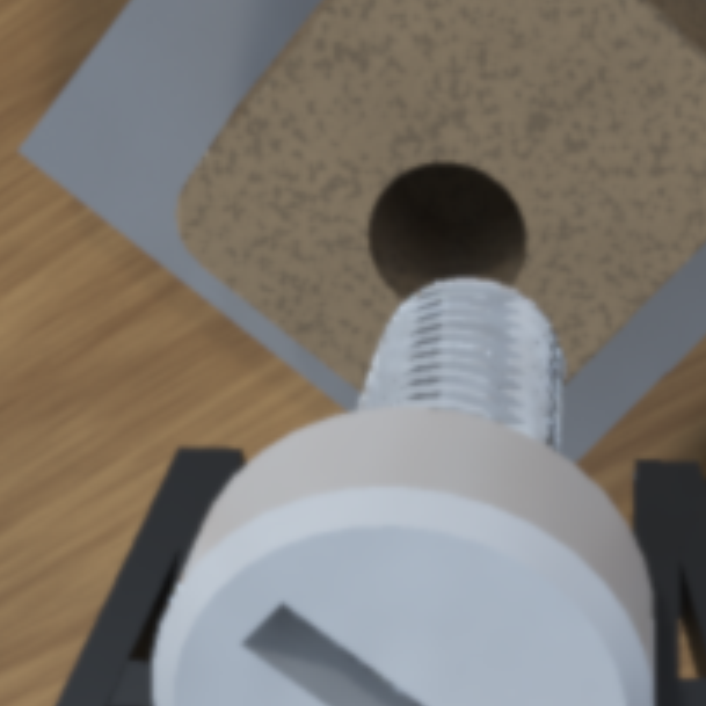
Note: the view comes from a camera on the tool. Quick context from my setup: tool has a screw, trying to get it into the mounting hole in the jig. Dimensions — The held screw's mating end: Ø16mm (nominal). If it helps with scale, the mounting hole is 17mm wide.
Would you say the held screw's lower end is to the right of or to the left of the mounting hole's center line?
right
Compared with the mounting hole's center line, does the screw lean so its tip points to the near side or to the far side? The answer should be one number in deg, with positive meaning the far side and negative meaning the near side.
0
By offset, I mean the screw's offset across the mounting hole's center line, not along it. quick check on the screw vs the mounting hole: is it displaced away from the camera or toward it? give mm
toward the camera, 6.5 mm
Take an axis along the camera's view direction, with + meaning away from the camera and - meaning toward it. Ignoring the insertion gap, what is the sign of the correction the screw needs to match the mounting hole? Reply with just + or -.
+
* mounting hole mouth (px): [447, 239]
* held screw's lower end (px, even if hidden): [472, 362]
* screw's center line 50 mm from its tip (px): [405, 699]
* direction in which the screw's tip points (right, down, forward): [0.03, -0.52, 0.85]
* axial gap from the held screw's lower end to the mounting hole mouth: 43.5 mm
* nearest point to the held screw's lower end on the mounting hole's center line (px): [399, 416]
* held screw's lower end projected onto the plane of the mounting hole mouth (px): [506, 193]
